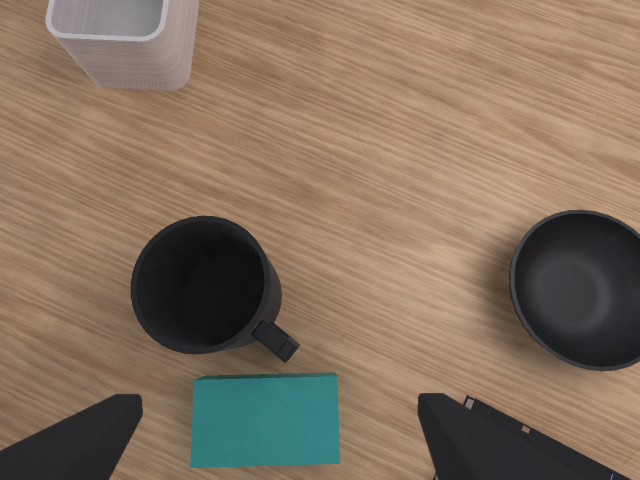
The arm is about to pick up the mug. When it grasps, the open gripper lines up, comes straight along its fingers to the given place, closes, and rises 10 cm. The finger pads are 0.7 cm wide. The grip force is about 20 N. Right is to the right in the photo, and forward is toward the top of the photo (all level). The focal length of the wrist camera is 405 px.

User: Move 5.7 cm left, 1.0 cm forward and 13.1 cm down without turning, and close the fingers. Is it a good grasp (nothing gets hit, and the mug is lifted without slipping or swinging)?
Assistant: No

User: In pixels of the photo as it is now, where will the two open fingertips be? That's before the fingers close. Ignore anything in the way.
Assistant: [138, 351] and [273, 350]

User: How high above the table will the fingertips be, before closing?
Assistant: 7.2 cm
